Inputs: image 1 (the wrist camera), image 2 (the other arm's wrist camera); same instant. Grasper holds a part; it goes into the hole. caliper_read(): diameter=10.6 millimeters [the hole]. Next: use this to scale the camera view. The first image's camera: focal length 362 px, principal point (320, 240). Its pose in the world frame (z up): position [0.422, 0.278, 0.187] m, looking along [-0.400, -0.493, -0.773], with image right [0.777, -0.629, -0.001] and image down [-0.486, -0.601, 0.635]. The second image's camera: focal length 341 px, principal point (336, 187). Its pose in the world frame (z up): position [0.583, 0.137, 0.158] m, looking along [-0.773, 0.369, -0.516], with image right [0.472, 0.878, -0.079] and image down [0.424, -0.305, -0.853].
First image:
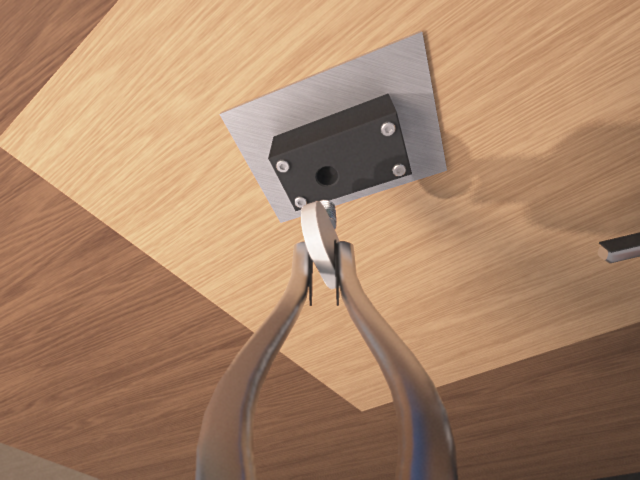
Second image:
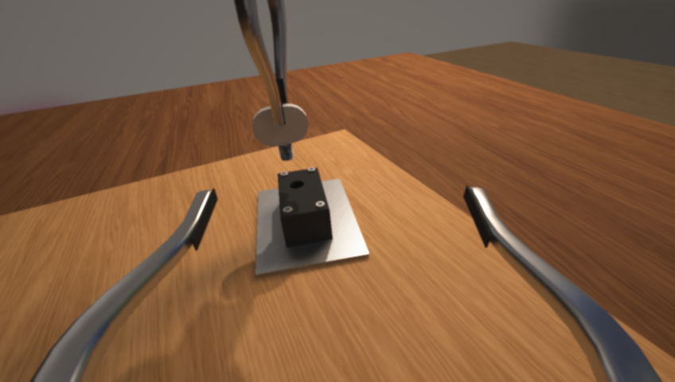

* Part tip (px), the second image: (287, 158)
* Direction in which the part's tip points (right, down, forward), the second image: [0.12, 0.85, 0.51]
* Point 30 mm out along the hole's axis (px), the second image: (290, 148)
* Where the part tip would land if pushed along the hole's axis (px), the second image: (291, 183)

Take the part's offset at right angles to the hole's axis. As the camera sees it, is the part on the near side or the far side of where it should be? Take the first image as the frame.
the far side

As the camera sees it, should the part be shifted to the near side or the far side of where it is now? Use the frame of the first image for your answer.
the near side
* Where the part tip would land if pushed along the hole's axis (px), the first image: (324, 184)
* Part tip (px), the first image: (324, 208)
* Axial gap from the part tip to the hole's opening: 21 mm
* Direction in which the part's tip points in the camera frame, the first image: [0.00, -0.67, 0.75]
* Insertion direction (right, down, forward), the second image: [0.08, 0.85, 0.52]
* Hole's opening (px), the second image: (296, 184)

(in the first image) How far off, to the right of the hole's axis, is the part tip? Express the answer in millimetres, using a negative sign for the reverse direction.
-1

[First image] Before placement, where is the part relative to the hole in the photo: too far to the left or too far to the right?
It's too far to the left.
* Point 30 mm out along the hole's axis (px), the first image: (328, 211)
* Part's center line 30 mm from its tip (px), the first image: (325, 254)

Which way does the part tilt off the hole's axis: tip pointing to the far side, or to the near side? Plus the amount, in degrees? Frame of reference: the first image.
Near side, 2.3 degrees

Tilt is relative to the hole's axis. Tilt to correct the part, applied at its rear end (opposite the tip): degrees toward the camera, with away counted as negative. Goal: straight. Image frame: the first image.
2.3°
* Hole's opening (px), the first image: (327, 176)

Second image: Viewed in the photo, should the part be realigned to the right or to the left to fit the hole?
Right

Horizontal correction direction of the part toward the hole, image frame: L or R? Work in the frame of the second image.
R
